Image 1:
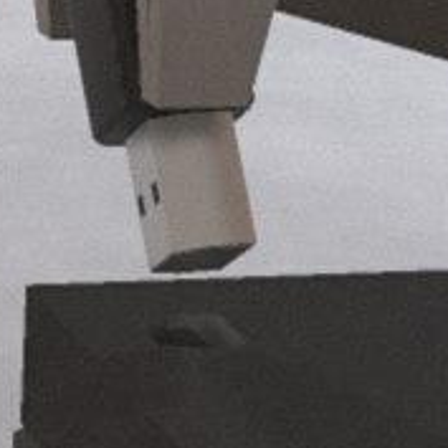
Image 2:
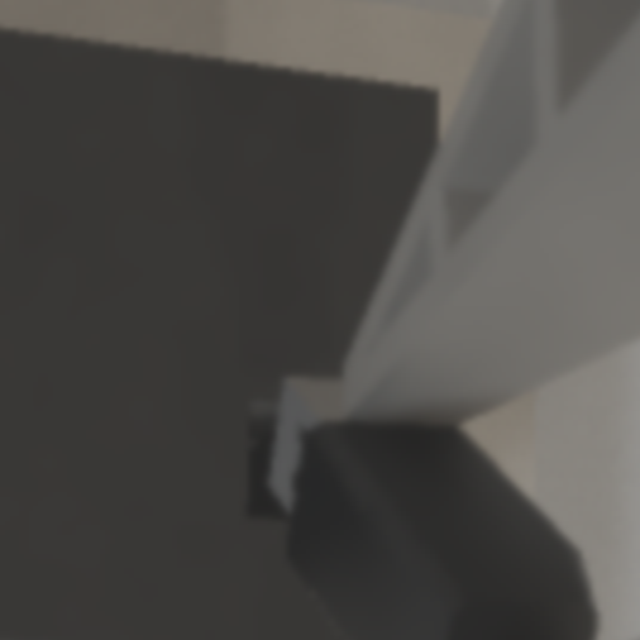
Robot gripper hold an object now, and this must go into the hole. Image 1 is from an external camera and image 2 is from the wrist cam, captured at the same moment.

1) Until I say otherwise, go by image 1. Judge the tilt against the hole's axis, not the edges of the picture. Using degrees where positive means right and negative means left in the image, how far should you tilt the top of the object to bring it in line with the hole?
14°
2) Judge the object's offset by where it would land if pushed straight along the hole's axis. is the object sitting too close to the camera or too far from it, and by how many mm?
too close to the camera, 0.8 mm
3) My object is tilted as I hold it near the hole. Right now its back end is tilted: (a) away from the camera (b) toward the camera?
a
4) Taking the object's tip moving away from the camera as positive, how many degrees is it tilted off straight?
-30°
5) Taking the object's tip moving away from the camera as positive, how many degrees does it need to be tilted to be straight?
30°
